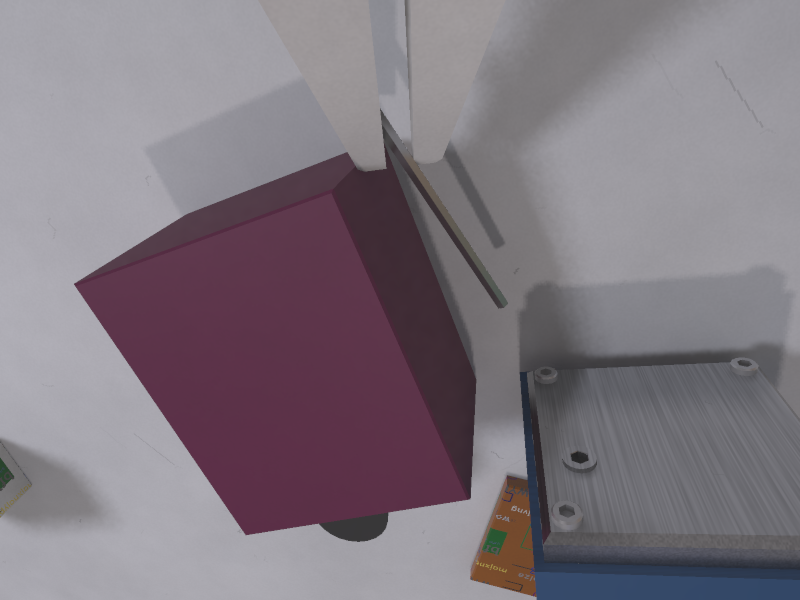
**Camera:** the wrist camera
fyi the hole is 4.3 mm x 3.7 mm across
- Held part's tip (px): (502,304)
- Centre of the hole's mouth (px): (579,456)
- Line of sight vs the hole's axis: 47°
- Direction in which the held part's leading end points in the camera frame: [0.55, 0.69, 0.47]
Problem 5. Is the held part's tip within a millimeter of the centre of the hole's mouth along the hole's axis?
No
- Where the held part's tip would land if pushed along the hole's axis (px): (510,392)
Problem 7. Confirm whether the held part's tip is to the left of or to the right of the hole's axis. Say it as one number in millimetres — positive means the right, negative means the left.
-16.6
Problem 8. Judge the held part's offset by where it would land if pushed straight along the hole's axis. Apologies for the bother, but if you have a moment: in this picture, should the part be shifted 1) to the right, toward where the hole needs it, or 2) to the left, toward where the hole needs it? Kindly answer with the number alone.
1
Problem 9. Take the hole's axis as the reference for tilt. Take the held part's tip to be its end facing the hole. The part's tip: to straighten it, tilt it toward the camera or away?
Toward, by 12°.
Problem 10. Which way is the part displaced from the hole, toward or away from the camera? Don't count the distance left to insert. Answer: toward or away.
away
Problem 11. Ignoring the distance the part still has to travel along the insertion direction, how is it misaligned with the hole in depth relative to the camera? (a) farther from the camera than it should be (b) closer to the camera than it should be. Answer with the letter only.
a
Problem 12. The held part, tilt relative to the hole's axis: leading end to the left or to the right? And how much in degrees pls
Right, 22°
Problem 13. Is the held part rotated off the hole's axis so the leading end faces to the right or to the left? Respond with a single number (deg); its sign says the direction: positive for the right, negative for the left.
+22
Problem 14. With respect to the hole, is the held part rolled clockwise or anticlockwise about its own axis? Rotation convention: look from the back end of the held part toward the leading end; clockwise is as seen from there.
Anticlockwise
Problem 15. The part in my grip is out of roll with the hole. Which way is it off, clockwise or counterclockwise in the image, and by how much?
Counterclockwise, by 13°.
